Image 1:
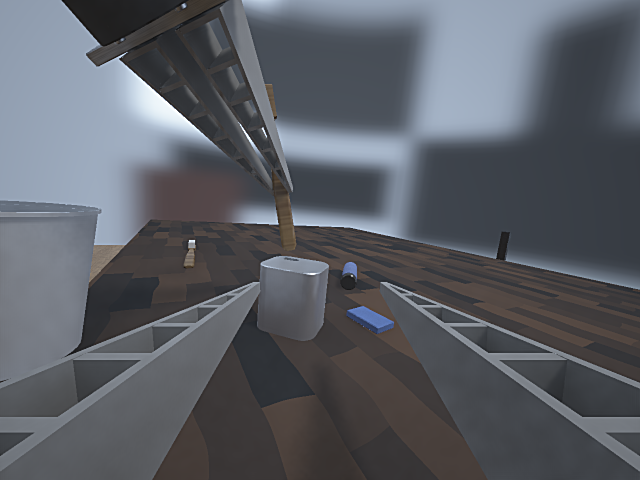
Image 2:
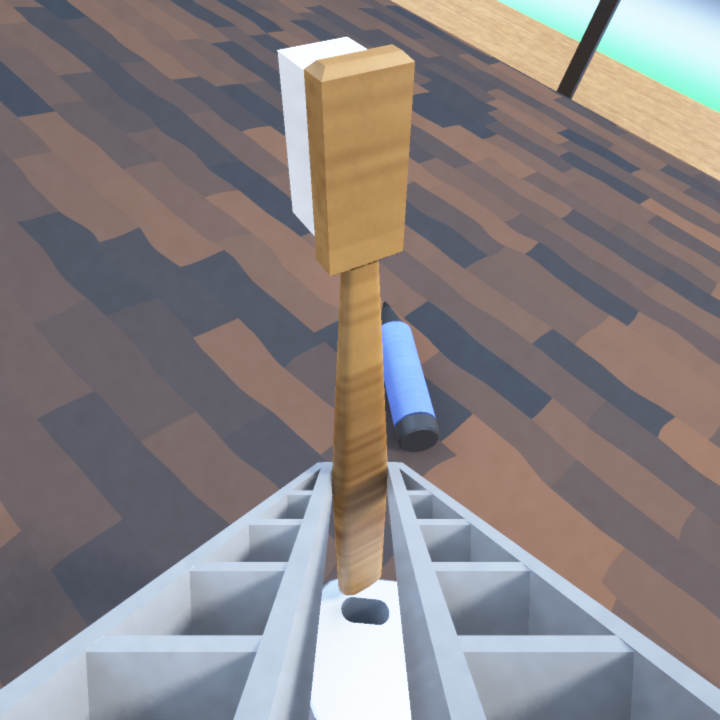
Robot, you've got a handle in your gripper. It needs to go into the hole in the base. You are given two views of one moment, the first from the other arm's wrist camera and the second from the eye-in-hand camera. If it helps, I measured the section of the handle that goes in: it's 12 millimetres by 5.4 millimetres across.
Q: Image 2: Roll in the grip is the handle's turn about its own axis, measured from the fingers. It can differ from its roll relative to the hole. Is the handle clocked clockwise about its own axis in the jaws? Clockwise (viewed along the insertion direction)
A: no
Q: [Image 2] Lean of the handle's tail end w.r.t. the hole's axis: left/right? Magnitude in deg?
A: left, 14°
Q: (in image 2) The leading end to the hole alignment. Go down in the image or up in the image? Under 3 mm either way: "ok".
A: down
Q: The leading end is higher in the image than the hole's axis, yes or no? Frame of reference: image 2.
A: yes
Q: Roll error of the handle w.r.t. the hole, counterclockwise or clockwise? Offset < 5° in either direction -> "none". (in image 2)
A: counterclockwise
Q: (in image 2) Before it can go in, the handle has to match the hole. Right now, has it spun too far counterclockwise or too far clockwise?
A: counterclockwise
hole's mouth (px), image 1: (290, 259)
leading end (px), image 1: (290, 250)
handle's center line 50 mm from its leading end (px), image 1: (280, 189)
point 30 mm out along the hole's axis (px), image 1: (293, 222)
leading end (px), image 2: (359, 585)
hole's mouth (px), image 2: (365, 610)
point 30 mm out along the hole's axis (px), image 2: (397, 562)
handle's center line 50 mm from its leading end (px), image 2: (359, 482)
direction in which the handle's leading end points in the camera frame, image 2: [0.00, 0.69, 0.72]
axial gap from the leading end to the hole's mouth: 6.3 mm
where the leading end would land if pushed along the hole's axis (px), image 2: (354, 594)
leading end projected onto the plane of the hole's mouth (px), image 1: (289, 257)
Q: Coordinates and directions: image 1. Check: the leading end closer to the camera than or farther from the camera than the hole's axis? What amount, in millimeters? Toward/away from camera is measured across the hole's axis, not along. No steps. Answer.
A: farther, 4.9 mm
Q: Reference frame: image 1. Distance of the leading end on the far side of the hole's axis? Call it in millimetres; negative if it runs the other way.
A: +4.9
